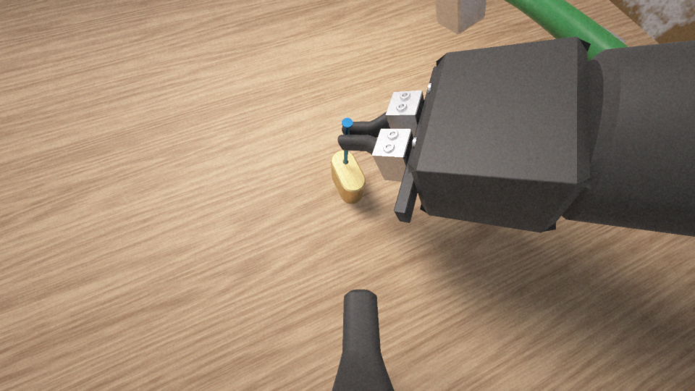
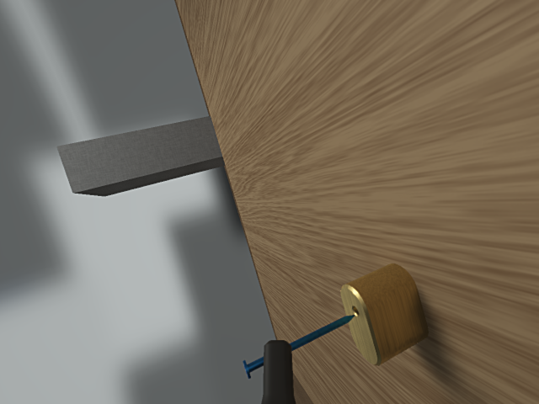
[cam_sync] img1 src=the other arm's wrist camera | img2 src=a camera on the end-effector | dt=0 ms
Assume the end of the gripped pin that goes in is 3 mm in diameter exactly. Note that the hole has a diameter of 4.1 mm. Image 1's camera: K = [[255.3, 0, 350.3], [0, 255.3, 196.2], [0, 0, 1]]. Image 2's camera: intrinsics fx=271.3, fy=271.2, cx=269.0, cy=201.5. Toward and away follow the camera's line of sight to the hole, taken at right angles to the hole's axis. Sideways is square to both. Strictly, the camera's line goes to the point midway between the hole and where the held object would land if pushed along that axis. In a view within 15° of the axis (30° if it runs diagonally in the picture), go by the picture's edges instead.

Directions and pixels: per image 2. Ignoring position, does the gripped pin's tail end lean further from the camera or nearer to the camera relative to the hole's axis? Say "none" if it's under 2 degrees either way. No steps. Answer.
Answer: none
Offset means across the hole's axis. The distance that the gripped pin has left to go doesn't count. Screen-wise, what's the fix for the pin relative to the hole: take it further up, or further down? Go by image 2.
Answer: Take it further up on the screen.
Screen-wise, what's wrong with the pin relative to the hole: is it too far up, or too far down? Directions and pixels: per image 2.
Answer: It's too far down on the screen.
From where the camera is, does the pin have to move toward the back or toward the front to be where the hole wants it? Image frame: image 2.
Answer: front
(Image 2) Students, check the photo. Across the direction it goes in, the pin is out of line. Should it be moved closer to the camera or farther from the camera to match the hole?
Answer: Closer
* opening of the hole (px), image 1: [345, 161]
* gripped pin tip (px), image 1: [345, 164]
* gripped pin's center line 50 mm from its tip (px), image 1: [347, 124]
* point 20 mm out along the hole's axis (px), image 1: [346, 147]
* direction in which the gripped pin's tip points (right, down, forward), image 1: [-0.04, 0.35, 0.93]
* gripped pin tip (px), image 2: [354, 315]
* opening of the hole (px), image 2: [355, 311]
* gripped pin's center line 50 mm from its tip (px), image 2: [250, 367]
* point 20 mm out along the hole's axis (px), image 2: [316, 330]
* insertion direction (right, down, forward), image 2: [0.91, -0.29, 0.29]
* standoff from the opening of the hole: 0.1 mm
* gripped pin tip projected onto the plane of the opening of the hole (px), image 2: [355, 315]
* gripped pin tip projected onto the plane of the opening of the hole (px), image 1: [345, 164]
